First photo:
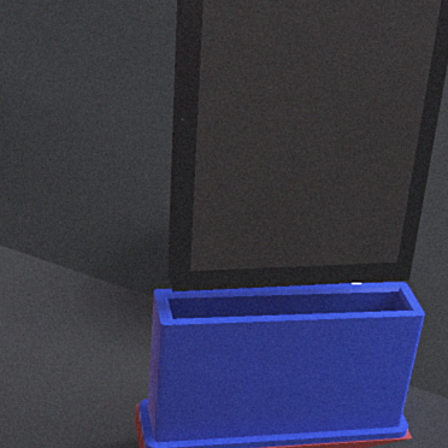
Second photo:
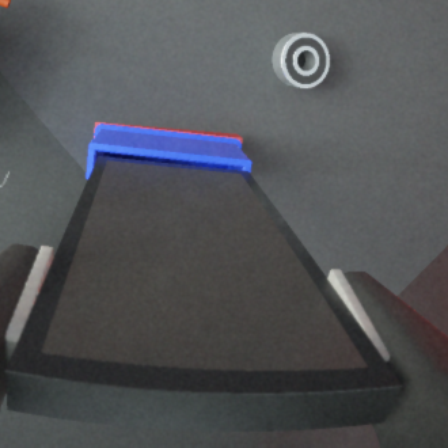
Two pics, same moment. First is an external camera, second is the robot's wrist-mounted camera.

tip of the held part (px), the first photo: (290, 277)
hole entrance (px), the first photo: (290, 302)
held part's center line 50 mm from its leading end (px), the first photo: (313, 57)
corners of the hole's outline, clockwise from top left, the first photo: (167, 295), (398, 288), (409, 308), (172, 317)
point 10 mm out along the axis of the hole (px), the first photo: (295, 264)
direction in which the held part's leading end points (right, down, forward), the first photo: [-0.08, 0.85, 0.52]
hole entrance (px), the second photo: (168, 170)
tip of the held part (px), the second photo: (172, 173)
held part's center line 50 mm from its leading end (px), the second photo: (182, 227)
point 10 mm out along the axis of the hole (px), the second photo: (169, 177)
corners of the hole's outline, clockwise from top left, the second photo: (96, 151), (243, 167), (239, 189), (94, 173)
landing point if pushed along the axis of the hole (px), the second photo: (172, 168)
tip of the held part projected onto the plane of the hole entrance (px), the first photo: (286, 304)
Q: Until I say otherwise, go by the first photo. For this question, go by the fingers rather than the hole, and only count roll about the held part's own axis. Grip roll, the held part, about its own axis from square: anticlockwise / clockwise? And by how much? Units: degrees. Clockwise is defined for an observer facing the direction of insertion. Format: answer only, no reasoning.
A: 0 degrees
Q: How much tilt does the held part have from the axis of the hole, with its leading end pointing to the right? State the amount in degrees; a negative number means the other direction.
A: 1
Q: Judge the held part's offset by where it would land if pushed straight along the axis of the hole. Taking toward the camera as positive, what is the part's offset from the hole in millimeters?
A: 1 mm
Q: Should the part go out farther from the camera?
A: Yes
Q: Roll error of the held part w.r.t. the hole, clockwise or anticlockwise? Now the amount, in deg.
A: 0 degrees
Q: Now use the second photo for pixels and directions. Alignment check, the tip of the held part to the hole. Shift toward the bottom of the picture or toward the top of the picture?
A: down
